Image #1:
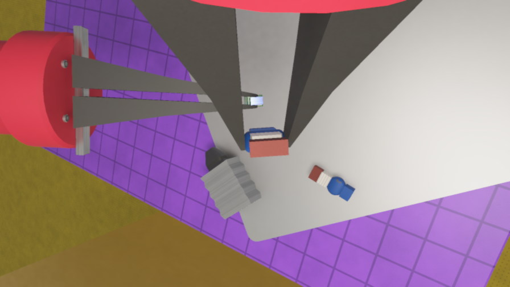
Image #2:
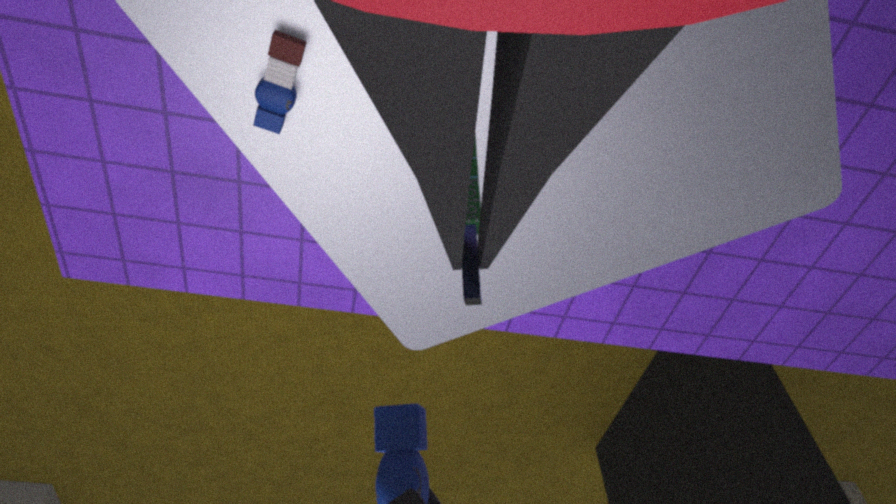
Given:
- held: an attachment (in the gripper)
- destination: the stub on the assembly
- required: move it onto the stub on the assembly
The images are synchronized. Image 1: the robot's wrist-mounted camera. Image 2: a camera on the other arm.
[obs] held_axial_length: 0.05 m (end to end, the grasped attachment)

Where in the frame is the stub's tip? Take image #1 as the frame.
(256, 100)

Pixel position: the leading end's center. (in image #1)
(262, 137)

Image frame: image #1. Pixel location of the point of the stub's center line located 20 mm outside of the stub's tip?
(258, 100)

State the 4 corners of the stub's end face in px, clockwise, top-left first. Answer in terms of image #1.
(250, 97), (262, 96), (262, 104), (251, 104)

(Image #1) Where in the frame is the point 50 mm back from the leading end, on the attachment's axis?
(269, 148)

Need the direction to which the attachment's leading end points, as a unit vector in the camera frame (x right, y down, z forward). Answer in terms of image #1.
[-0.03, -0.11, 0.99]

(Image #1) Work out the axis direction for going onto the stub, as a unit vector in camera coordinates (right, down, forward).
[-0.06, -0.13, 0.99]

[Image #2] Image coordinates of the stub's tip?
(473, 301)

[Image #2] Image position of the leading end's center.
(400, 407)

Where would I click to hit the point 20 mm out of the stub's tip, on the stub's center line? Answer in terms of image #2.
(477, 375)

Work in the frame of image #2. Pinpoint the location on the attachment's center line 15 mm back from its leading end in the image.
(402, 468)

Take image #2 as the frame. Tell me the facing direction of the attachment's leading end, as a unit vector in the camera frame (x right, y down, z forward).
[-0.07, -0.93, 0.36]

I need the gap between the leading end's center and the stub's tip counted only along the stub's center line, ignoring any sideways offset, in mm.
27 mm

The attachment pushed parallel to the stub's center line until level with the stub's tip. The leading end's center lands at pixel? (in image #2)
(398, 307)

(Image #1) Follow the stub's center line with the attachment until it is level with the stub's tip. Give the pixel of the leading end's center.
(259, 133)

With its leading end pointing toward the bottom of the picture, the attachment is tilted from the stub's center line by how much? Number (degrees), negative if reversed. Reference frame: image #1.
+1

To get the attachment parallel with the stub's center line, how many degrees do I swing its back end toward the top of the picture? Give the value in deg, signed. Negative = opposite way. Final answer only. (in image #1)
-1

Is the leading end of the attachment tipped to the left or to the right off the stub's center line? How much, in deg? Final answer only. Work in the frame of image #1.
right, 1°

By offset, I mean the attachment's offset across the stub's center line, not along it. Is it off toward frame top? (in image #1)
No

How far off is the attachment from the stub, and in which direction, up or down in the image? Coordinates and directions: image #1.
21 mm down

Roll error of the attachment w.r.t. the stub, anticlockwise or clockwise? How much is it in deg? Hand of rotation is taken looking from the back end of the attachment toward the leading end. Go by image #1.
0°

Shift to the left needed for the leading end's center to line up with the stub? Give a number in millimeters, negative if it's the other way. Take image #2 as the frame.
-20

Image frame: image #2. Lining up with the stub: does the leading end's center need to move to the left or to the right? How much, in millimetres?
right, 20 mm
